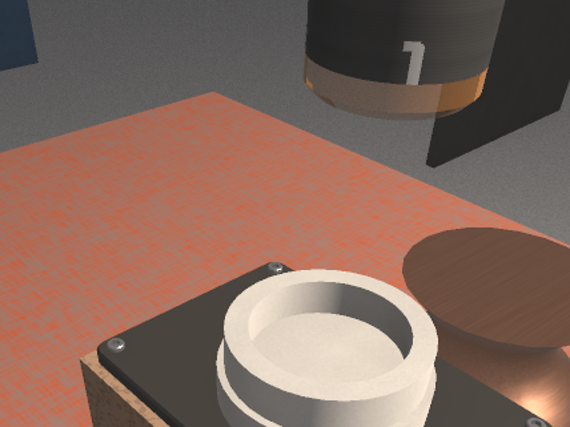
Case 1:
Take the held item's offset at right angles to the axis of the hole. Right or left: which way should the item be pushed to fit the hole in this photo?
It should be pushed to the left.
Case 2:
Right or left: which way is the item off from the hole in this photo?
It's off to the right.
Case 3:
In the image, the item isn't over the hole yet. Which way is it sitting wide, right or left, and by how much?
Right, 5.4 mm
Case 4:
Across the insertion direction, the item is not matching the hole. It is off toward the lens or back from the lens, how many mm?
Toward the lens, 1.6 mm.
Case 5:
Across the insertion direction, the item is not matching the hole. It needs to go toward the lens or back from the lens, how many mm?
Back from the lens, 1.6 mm.
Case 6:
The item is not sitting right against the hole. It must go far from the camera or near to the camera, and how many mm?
Far from the camera, by 1.6 mm.
